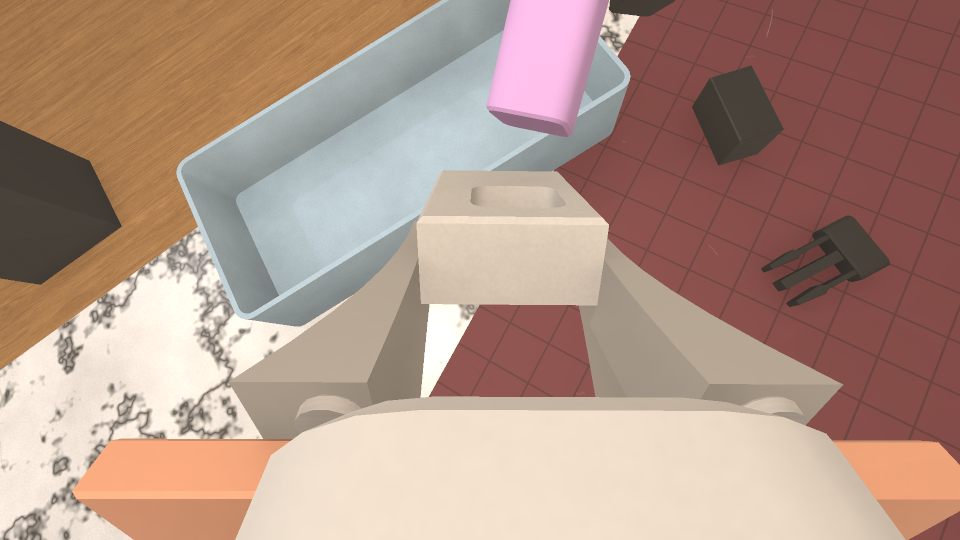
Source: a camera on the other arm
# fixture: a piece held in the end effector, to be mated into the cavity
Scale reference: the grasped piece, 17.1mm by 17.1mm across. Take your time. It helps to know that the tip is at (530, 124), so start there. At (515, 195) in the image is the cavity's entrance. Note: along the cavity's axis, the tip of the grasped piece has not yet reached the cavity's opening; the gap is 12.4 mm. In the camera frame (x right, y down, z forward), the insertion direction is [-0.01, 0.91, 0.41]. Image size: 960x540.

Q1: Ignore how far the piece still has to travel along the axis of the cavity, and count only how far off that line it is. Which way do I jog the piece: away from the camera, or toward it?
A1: toward

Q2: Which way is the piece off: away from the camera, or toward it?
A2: away

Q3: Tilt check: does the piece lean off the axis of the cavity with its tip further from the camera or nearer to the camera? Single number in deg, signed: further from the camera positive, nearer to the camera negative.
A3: -13

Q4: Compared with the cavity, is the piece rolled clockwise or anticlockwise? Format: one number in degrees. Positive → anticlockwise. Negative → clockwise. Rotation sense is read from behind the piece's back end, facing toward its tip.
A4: -20

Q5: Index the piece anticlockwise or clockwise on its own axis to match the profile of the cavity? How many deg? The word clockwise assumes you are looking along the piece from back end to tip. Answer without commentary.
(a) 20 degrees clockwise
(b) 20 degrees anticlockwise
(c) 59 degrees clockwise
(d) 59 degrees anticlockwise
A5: b

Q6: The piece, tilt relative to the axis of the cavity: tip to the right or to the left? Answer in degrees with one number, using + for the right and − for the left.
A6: -11

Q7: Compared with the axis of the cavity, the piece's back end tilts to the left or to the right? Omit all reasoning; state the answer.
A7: Right

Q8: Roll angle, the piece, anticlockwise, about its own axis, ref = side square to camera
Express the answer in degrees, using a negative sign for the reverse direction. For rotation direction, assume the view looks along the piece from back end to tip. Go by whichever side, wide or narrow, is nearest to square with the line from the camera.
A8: -14

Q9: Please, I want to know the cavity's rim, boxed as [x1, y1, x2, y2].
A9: [470, 185, 569, 208]

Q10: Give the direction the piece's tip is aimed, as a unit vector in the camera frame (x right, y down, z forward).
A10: [-0.23, 0.95, 0.22]

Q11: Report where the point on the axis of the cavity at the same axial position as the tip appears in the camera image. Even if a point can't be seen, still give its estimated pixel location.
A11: (519, 129)

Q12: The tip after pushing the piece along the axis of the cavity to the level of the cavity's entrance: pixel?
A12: (527, 182)
